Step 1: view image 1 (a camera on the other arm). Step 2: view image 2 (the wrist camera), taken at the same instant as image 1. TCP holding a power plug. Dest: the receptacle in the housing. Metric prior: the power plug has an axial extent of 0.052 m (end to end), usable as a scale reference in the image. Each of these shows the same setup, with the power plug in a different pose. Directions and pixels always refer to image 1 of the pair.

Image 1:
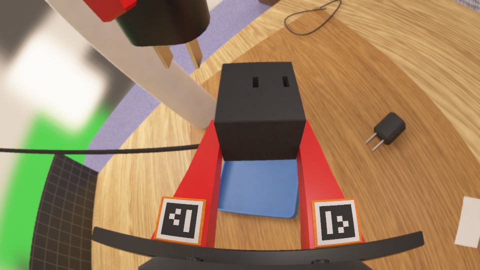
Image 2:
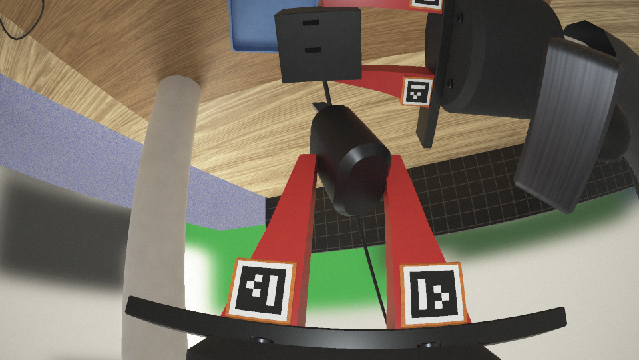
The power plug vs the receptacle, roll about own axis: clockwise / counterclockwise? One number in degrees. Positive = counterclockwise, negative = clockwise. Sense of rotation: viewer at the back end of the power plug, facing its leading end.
-7.6
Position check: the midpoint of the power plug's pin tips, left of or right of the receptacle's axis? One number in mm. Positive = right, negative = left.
-33.7
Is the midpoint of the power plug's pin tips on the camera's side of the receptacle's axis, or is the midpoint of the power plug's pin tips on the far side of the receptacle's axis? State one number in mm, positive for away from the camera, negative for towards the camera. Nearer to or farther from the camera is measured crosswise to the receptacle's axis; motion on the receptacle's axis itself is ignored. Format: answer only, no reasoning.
4.3
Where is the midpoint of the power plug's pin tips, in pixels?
(184, 62)
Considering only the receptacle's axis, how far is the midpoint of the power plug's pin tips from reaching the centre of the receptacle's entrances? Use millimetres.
12.3 mm

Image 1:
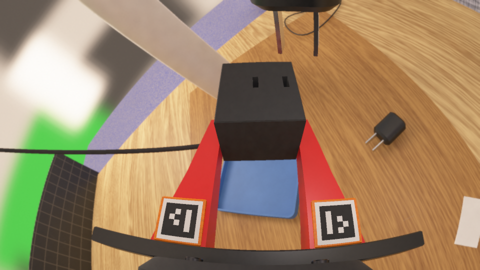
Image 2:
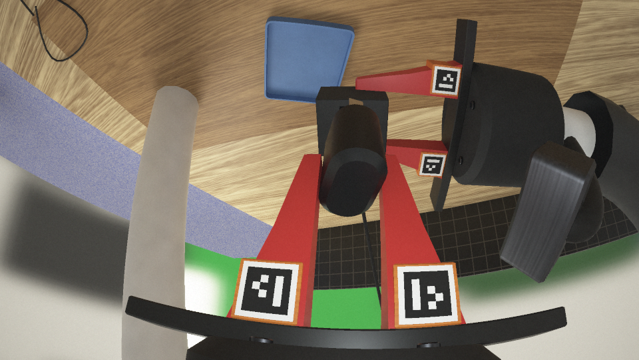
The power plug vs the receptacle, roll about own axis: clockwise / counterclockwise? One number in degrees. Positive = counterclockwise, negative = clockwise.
-17.5
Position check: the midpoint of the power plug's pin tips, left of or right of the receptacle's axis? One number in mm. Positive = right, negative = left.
10.1
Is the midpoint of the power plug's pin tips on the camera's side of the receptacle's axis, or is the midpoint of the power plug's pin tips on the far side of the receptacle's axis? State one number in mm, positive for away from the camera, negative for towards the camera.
-1.0
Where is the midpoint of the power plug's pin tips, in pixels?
(298, 50)
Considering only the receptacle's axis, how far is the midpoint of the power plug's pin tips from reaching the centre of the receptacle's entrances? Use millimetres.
16.6 mm

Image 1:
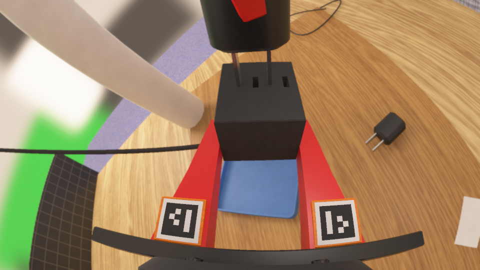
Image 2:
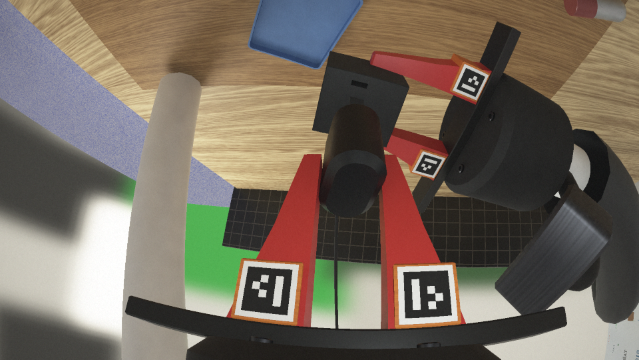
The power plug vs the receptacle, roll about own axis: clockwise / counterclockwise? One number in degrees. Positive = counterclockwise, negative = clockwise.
-1.6
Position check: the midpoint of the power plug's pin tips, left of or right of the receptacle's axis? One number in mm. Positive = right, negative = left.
-6.7
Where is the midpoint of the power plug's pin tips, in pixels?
(254, 81)
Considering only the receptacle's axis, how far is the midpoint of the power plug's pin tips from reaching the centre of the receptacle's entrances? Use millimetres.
0.5 mm

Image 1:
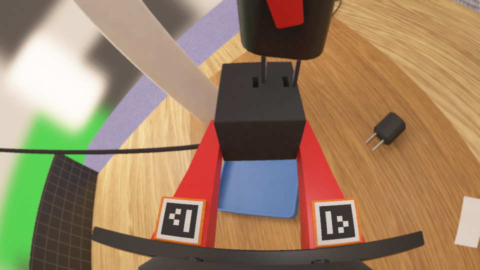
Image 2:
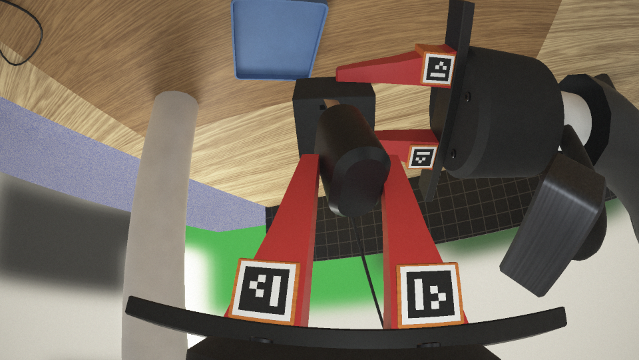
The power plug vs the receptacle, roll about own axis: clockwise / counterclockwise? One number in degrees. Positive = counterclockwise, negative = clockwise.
-10.2
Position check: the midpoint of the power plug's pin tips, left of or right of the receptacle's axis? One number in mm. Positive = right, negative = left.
3.6
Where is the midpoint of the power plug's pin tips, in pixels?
(279, 79)
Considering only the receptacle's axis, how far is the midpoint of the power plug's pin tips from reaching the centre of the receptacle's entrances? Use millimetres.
1.0 mm

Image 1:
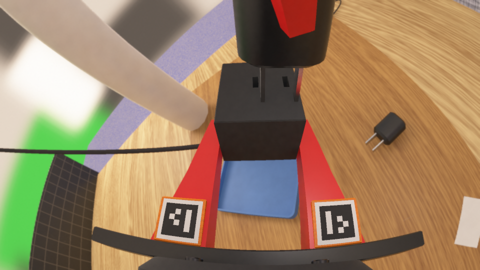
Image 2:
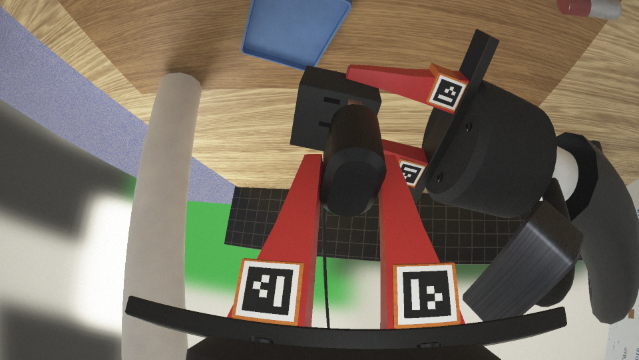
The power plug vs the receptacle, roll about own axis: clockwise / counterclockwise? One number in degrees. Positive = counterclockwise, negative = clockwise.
-0.5
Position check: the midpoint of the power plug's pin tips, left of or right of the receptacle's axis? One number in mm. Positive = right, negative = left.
3.6
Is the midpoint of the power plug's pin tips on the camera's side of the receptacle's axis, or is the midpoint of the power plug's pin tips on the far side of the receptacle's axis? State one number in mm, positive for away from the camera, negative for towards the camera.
-9.3
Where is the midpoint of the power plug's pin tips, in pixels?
(278, 96)
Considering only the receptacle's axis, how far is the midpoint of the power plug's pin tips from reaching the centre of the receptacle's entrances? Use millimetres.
0.1 mm

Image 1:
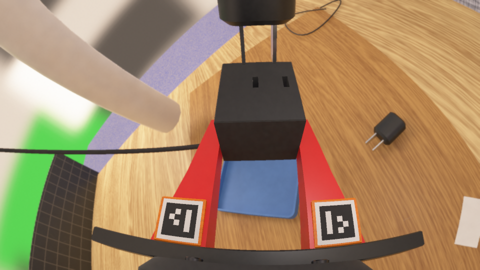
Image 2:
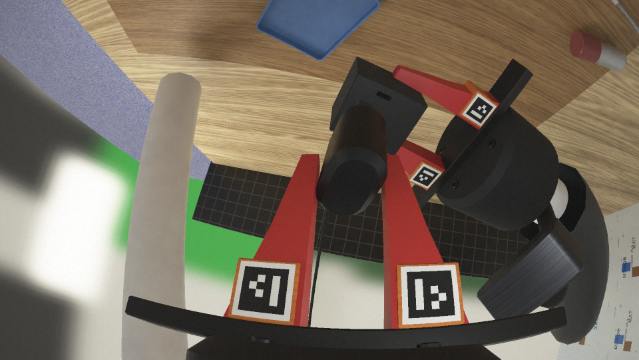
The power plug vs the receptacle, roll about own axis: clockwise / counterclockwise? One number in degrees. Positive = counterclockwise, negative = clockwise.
1.5
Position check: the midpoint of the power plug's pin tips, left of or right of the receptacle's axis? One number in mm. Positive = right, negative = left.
-5.1
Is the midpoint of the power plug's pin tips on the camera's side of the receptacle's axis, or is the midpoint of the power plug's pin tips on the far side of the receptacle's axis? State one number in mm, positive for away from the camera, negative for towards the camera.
7.2
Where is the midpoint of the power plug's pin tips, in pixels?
(258, 60)
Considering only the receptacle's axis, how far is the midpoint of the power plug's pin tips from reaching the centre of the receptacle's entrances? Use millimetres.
5.8 mm
